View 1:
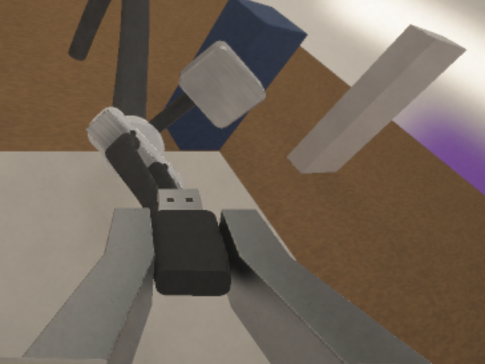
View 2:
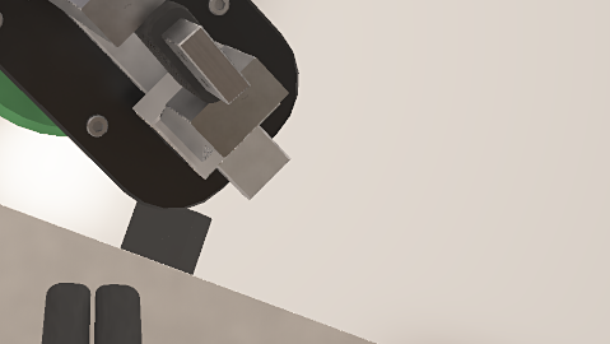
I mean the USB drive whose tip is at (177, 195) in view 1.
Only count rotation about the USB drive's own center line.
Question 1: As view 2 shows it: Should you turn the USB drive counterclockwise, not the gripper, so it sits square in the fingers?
yes
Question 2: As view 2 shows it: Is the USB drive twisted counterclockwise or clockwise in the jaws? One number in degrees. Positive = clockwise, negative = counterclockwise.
+3.3
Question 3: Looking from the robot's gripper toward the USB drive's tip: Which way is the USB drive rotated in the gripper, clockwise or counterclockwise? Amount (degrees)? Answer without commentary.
3.3 degrees counterclockwise
